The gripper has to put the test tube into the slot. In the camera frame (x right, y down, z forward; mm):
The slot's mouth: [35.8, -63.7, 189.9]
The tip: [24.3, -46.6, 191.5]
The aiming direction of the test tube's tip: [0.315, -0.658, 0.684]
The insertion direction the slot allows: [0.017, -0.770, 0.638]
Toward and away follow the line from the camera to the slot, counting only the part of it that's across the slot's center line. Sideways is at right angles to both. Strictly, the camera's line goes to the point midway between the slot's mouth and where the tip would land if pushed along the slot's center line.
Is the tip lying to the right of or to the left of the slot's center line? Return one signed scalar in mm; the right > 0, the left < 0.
-13.8
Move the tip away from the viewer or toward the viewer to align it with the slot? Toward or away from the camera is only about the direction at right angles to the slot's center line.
toward
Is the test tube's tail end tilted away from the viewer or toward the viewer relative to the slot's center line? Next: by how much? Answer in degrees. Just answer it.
toward, 10 degrees
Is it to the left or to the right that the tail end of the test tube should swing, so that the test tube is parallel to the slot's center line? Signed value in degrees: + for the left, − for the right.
-15
